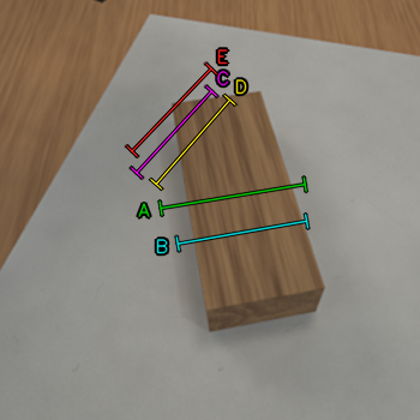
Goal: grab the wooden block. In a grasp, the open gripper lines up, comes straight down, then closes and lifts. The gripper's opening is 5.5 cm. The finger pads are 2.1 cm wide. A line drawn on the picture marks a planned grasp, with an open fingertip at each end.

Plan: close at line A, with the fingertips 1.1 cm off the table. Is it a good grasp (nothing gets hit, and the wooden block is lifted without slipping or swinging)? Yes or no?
Yes
